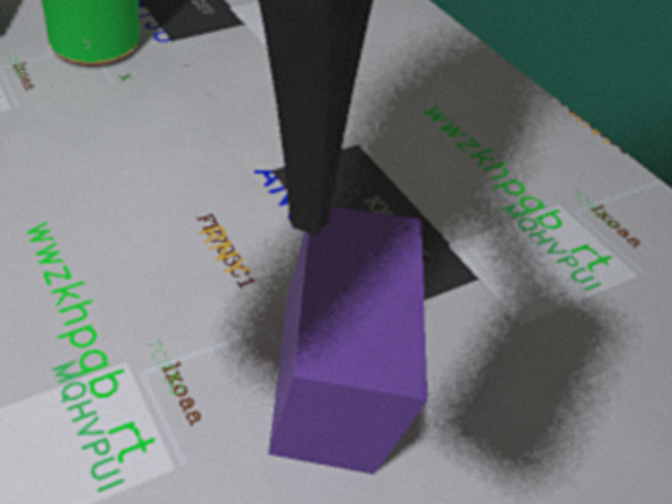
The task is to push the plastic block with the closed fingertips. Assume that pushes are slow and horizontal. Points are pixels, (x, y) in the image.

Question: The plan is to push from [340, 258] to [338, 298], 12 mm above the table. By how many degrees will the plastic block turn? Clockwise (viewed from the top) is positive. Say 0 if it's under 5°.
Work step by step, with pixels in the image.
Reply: In the image, it goes mostly down.
The center of mass is at [342, 339]. Projected to the push's height, it's at [332, 363].
The push's line passes through the center of mass.
Pushing down, through the center of mass, slides it with almost no turn.
Answer: 0
